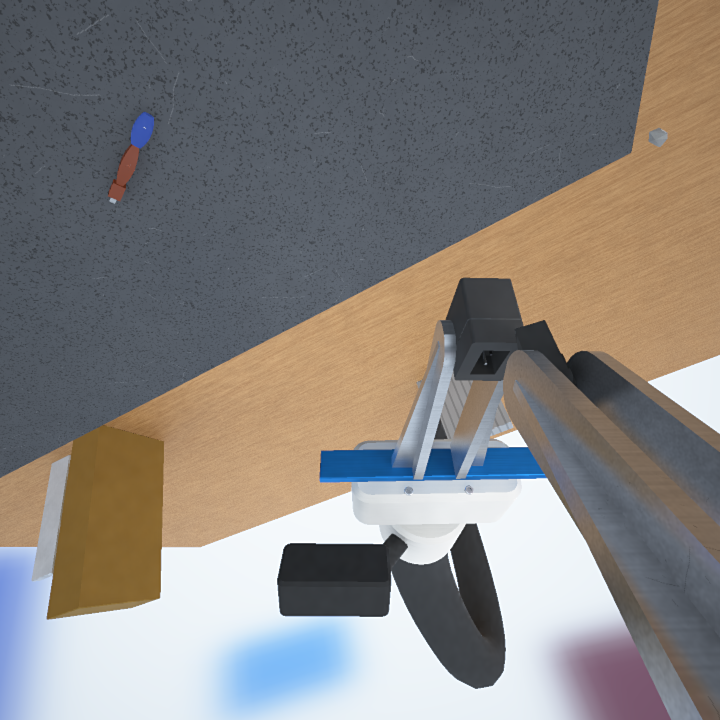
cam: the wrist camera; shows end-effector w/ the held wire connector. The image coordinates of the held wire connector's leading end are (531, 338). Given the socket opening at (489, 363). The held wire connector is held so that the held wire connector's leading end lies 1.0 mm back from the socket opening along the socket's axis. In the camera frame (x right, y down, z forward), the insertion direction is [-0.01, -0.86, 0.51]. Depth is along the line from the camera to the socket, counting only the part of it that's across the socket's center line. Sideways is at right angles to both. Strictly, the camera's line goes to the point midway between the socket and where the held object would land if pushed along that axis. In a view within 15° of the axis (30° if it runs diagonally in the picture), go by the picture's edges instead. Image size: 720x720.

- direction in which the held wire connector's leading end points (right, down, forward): [-0.07, -0.80, 0.60]
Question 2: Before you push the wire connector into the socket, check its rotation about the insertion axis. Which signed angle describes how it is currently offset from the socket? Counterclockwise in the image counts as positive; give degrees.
+25.3°
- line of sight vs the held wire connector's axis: 55.1°
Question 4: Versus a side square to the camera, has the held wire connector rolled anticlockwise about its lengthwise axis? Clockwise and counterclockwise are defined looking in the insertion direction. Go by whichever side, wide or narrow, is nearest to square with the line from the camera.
no
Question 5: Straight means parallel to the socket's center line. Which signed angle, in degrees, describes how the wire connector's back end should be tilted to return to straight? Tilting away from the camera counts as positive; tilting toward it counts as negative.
+4.2°
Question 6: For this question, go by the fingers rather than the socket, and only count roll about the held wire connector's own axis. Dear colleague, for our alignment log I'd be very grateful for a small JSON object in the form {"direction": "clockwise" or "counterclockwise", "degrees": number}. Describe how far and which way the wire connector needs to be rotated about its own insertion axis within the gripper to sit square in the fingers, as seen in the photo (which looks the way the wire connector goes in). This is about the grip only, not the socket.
{"direction": "clockwise", "degrees": 25.4}
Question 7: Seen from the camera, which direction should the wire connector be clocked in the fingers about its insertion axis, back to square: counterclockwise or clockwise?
clockwise
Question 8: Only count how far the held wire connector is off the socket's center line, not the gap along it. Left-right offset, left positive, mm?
-14.0 mm
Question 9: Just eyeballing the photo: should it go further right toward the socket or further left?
It should go further left.
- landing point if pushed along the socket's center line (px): (530, 336)
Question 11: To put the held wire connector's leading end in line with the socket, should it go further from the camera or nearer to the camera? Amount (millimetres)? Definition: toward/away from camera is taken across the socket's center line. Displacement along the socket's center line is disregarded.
further, 11.1 mm
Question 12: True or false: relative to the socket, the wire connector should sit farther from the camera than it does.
True
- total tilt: 6.7°
